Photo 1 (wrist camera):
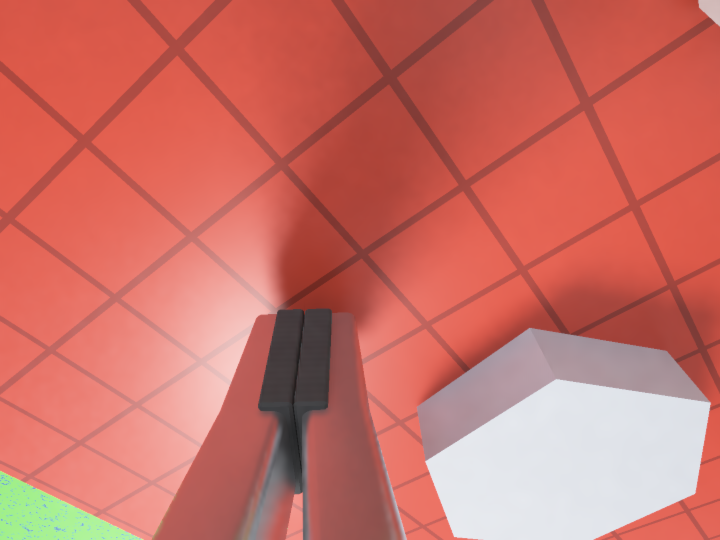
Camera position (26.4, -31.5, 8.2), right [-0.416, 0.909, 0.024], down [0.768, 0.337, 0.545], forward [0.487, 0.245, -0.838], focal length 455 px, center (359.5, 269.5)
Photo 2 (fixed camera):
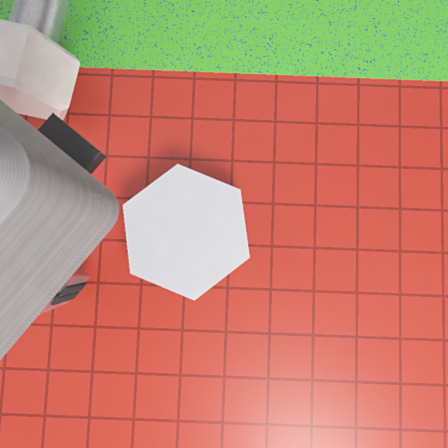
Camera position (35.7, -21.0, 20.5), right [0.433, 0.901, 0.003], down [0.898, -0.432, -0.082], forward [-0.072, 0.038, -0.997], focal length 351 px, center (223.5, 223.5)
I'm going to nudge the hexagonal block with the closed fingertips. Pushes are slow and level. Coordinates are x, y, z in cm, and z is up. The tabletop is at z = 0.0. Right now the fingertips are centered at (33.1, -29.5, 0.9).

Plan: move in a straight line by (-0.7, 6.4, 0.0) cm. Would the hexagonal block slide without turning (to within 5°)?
No

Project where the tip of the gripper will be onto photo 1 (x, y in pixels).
(563, 410)

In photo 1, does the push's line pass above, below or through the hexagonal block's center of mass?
Above it

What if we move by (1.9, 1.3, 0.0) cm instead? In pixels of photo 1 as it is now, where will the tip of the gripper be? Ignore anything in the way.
(330, 421)

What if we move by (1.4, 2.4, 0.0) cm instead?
(381, 420)

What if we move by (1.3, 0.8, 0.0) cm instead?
(319, 402)

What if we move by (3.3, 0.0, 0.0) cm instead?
(261, 442)

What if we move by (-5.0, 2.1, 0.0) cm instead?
(522, 193)
